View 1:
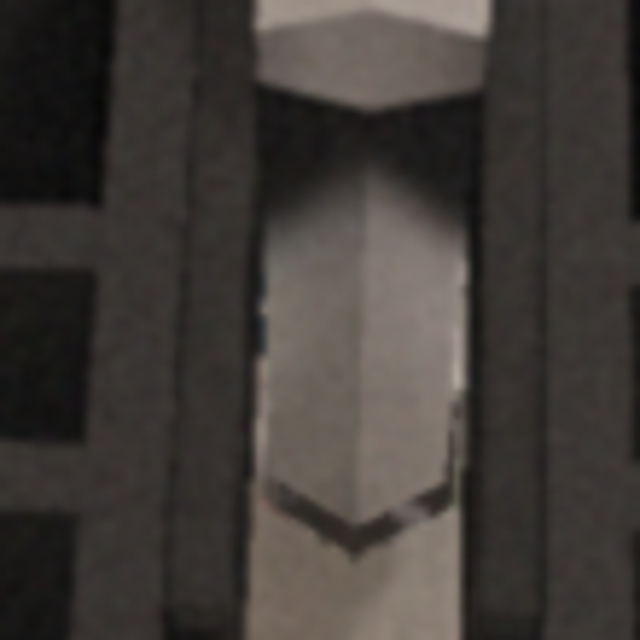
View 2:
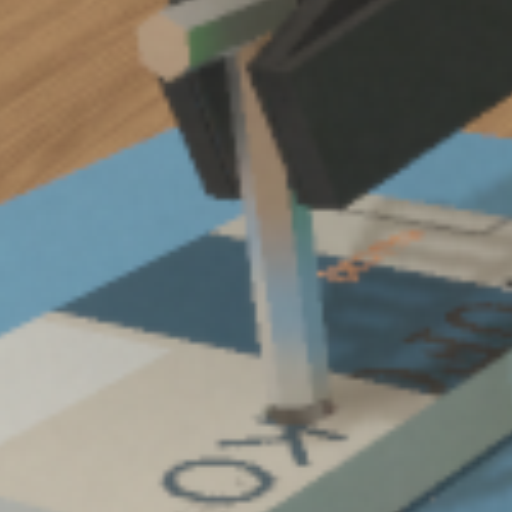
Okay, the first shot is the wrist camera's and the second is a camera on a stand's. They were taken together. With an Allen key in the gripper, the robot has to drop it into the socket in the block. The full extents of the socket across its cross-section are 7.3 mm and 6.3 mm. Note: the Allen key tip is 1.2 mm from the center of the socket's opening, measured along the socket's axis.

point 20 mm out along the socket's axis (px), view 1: (334,233)
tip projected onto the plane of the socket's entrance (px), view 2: (300,409)
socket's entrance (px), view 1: (360,448)
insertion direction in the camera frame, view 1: [0.05, 0.29, 0.95]
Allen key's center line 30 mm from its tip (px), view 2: (265,112)
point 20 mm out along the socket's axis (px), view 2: (286,222)
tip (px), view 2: (299,399)
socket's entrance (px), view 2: (300,409)

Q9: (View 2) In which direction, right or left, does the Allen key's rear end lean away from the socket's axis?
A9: left
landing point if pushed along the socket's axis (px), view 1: (360,446)

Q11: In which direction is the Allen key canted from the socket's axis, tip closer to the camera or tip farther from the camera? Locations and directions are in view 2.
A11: closer

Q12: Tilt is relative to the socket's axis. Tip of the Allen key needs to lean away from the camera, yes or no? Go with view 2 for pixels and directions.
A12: Yes
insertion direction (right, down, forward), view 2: [0.05, 0.94, 0.35]
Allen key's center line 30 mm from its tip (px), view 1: (370,90)
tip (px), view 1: (359,434)

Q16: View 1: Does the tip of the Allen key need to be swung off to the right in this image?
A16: Yes.
